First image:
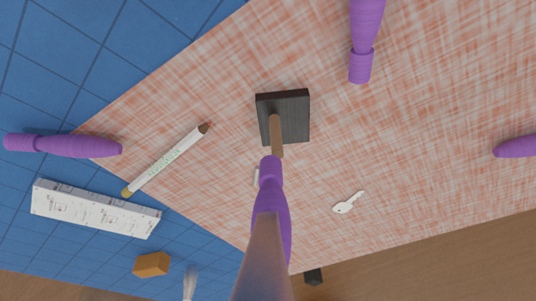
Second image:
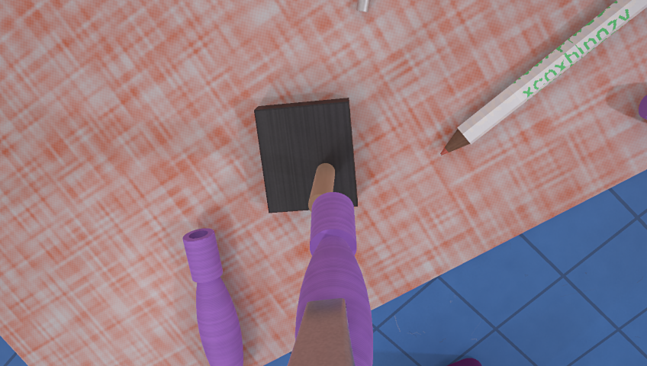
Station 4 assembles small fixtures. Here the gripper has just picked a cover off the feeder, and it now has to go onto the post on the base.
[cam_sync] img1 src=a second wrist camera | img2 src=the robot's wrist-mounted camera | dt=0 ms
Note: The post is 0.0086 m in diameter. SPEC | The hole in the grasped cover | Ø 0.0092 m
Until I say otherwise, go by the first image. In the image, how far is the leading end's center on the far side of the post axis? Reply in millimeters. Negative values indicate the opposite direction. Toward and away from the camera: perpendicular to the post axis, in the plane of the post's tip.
0.6
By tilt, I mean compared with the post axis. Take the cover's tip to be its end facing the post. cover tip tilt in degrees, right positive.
2
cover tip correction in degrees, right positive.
-2
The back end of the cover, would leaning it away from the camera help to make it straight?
Yes
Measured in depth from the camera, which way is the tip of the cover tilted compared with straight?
Away from the camera
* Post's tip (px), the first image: [277, 155]
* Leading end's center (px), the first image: [270, 163]
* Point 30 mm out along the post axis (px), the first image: [281, 190]
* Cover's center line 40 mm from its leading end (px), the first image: [270, 205]
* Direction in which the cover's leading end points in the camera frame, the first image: [0.01, -0.52, 0.85]
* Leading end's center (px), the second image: [332, 209]
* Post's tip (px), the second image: [319, 205]
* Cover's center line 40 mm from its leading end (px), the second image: [333, 287]
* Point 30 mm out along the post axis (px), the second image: [313, 238]
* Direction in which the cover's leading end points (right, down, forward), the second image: [0.01, -0.52, 0.85]
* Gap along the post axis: 6.8 mm
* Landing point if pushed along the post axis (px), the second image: [333, 202]
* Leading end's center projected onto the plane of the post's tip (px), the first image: [270, 156]
